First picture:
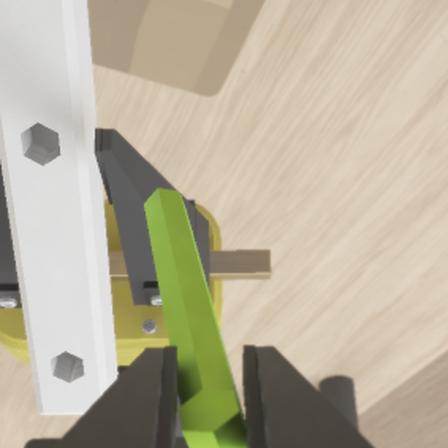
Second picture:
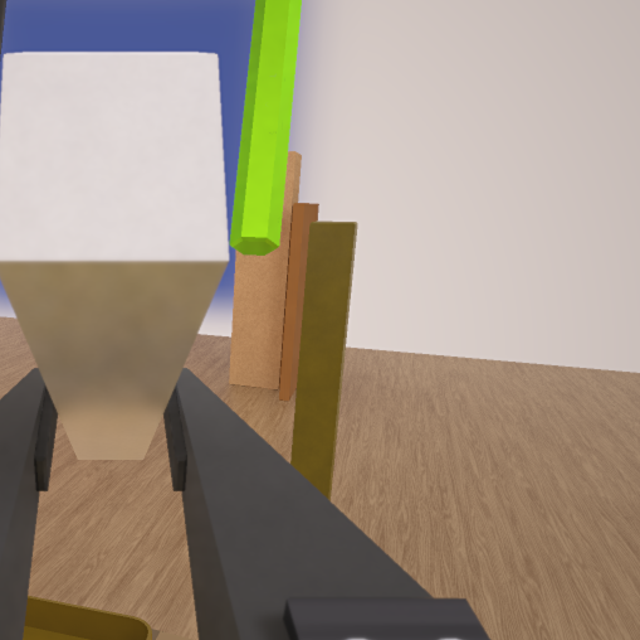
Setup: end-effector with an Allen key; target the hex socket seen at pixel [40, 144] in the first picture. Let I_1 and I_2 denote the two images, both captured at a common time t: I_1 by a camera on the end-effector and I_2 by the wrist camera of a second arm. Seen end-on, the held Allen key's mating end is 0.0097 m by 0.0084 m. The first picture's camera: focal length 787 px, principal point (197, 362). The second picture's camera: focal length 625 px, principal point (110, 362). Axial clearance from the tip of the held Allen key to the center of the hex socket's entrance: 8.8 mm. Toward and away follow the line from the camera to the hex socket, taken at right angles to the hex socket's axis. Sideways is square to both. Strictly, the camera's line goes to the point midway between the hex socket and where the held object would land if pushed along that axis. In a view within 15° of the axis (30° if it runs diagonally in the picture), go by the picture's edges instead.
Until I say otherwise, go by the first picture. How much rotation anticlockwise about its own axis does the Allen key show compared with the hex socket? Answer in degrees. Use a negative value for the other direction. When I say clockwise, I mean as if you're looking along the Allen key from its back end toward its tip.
17

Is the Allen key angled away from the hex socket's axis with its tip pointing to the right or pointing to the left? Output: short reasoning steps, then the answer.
Tip at (164, 205)
50 mm back along its center line: (192, 326)
If it were straight, that would be at (152, 307)
The difference has a component of 45.3 px to the right
At about 5.76 px/mm, that's 45.3 / 5.76 = 7.9 mm
Its back end leans asin(7.9 / 50) = 9° that way, so its tip points to the left
Answer: Left

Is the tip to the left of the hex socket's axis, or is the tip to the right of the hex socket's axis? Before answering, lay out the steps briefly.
Tip at (164, 205), hex socket at (40, 144)
Gap along the axis ≈ 8.8 mm
Pushed straight in, it lands at (166, 192)
Its miss has a component of 134.9 px to the right
Scale that way ≈ 4.41 px/mm
Offset = 134.9 / 4.41 = 30.6 mm
Answer: Right

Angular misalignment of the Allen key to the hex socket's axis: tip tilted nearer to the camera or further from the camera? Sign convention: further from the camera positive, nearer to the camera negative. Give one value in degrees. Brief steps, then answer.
Tip at (164, 205)
50 mm back along its center line: (192, 326)
If it were straight, that would be at (152, 307)
The difference has a component of 5.2 px further from the camera
At about 5.23 px/mm, that's 5.2 / 5.23 = 1.0 mm
Its back end leans asin(1.0 / 50) = 1° that way, so its tip points nearer to the camera
Answer: -1
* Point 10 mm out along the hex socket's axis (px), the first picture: (32, 157)
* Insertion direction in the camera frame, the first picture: [0.01, -0.51, 0.86]
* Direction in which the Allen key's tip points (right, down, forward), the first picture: [-0.13, -0.58, 0.81]
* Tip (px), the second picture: (253, 248)
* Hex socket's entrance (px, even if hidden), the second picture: (111, 311)
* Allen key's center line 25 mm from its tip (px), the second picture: (265, 133)
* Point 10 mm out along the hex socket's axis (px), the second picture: (111, 267)
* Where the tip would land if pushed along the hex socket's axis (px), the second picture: (256, 290)

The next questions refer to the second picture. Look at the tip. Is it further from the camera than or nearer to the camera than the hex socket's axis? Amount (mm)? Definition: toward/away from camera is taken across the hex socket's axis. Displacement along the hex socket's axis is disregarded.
8.3 mm nearer

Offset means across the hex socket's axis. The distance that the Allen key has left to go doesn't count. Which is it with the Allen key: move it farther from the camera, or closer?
Move it farther from the camera, 8.3 mm.
